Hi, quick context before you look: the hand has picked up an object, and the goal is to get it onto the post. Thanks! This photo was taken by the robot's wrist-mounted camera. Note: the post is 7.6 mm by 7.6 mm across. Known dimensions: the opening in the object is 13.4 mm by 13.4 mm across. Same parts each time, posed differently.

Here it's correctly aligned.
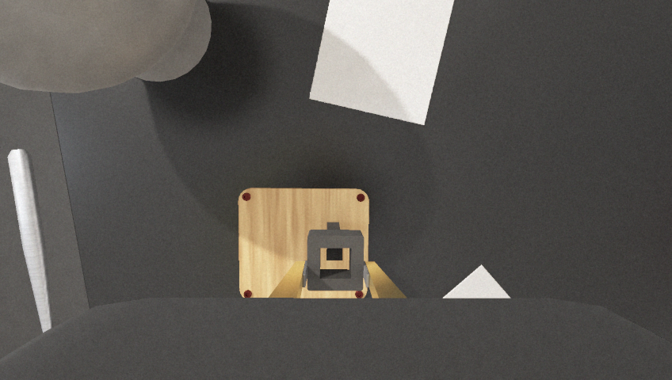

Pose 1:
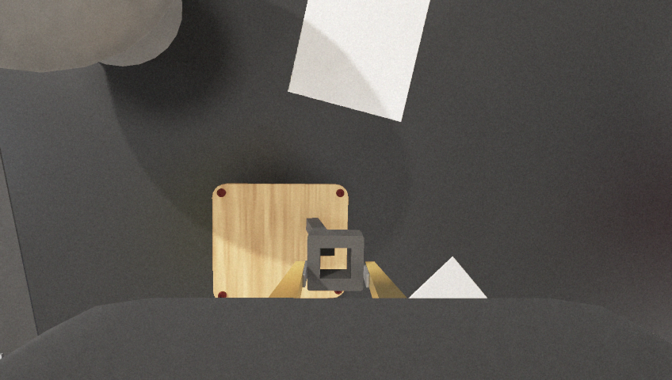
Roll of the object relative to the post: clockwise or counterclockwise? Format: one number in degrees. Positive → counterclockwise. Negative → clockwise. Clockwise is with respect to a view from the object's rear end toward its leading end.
1
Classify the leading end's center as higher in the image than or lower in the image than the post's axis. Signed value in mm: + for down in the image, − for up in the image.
2.9
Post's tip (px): (326, 248)
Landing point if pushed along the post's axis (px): (333, 253)
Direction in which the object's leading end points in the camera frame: [-0.02, -0.09, 1.00]

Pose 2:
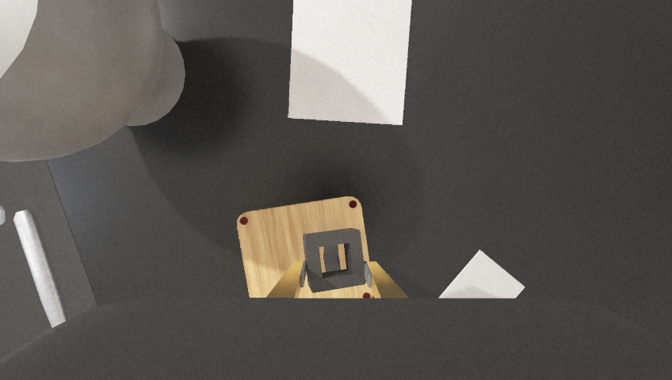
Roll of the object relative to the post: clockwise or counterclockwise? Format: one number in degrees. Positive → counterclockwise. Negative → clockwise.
-3
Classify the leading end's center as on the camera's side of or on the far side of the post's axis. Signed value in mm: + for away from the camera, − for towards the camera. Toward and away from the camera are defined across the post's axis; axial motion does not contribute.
-7.0
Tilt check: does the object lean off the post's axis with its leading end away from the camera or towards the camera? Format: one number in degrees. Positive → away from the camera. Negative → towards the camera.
8
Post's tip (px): (332, 264)
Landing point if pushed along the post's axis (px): (330, 250)
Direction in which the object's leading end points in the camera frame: [-0.19, 0.05, 0.98]

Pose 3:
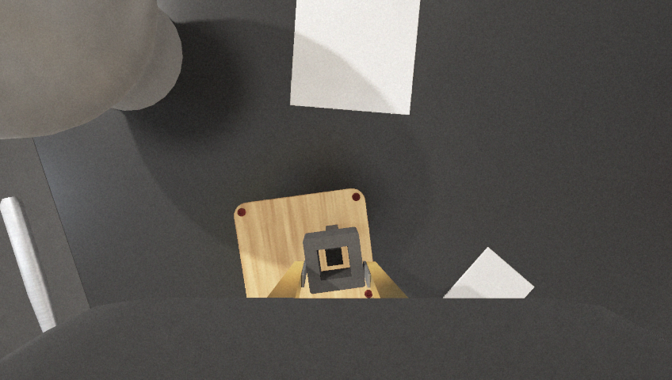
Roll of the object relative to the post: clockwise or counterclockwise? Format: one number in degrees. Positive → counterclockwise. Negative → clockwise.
0
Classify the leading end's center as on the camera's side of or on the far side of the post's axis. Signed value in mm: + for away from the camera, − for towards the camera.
-1.5
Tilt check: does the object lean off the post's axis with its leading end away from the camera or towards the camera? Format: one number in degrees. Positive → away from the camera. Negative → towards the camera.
0
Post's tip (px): (334, 257)
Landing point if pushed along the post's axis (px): (333, 254)
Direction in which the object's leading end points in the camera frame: [-0.02, -0.09, 1.00]

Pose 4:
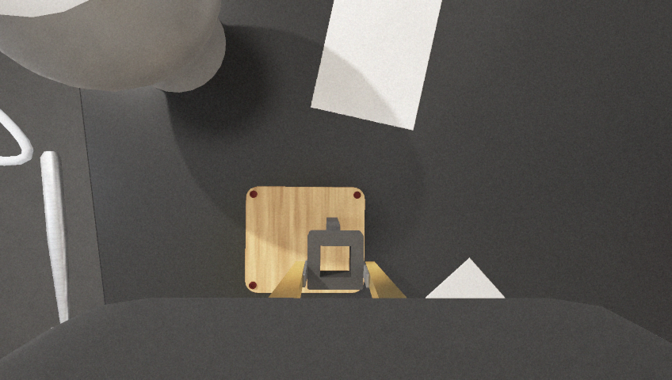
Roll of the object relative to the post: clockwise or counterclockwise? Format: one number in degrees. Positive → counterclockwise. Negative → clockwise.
0
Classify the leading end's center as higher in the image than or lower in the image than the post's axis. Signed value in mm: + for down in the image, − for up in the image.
7.5
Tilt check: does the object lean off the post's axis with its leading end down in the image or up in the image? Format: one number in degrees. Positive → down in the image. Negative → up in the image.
0
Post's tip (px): (333, 233)
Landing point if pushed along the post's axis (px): (333, 247)
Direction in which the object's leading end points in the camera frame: [-0.02, 0.00, 1.00]

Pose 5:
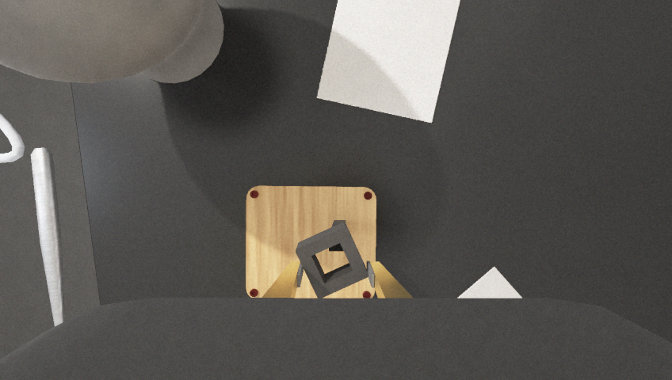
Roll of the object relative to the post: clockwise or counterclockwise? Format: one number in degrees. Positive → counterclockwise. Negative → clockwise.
25
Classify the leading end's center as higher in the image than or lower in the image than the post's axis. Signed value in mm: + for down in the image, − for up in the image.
5.2
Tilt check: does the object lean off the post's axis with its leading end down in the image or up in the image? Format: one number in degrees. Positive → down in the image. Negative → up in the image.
-3
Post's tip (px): (337, 243)
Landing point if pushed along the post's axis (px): (332, 254)
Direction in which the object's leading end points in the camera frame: [-0.02, -0.09, 1.00]

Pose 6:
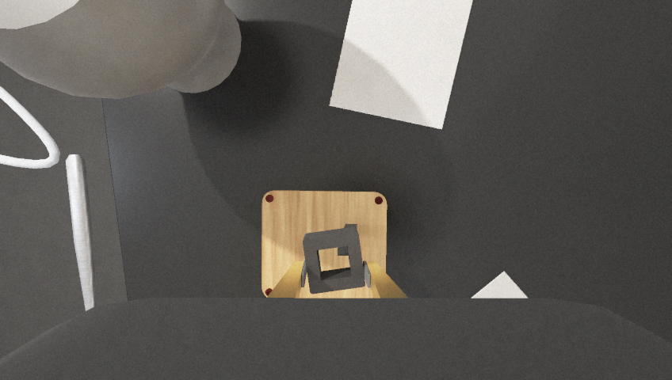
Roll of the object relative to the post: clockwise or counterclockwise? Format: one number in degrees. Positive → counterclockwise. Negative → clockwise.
8
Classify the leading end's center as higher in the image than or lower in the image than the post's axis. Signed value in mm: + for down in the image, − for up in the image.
1.3
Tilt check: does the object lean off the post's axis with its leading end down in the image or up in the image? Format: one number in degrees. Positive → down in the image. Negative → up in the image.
-3
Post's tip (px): (345, 248)
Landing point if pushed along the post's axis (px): (335, 250)
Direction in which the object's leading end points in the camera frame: [-0.02, -0.09, 1.00]

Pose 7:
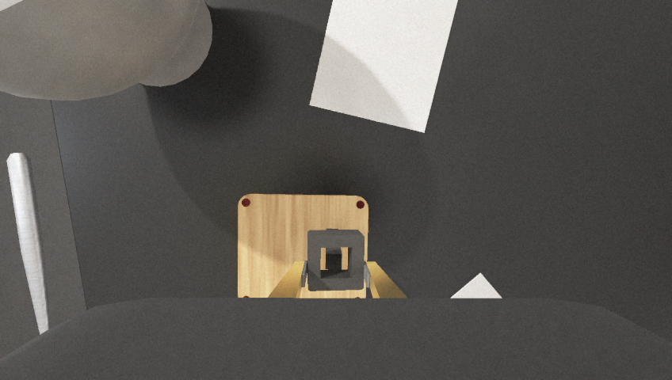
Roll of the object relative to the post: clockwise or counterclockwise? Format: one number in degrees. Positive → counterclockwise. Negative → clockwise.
1
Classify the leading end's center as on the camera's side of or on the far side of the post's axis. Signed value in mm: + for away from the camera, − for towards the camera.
-4.1
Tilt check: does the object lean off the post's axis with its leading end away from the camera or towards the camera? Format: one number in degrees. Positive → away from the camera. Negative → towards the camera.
1
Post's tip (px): (333, 261)
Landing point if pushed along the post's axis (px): (333, 253)
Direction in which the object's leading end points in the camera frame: [-0.10, -0.07, 0.99]
